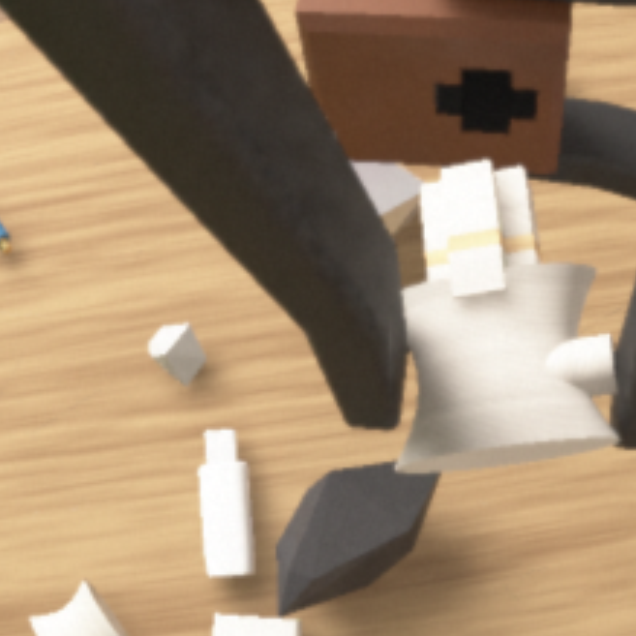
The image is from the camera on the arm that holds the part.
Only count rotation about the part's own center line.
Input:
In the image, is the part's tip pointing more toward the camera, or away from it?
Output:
away
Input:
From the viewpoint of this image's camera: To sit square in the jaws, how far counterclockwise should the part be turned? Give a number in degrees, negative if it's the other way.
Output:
-12
